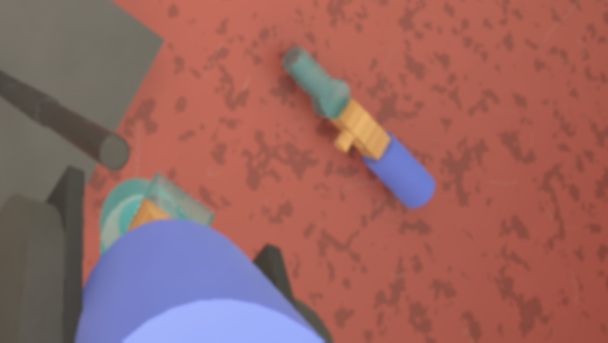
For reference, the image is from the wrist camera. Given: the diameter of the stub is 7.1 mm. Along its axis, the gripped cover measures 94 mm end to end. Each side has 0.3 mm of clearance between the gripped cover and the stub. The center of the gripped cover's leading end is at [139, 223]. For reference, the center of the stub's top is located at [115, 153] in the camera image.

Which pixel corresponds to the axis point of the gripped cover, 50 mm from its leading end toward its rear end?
[163, 299]
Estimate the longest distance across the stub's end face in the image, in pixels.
29 px
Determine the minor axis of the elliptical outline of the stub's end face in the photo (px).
24 px
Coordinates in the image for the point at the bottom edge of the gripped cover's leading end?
[140, 271]
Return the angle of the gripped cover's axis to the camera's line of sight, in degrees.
9°
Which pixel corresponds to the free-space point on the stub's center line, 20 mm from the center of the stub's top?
[148, 173]
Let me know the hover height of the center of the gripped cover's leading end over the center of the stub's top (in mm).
23.1 mm
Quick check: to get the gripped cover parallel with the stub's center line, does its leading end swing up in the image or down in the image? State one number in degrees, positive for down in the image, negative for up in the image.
-6
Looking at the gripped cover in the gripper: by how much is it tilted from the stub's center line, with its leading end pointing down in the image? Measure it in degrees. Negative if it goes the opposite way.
6
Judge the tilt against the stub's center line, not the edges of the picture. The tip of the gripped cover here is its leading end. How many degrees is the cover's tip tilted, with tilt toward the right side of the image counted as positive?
17°
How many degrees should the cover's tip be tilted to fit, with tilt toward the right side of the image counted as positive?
-17°
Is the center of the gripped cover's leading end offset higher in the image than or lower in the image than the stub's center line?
lower
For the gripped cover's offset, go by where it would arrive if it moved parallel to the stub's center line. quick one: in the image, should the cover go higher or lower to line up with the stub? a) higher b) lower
a
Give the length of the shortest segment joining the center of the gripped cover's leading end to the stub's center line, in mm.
8.1 mm
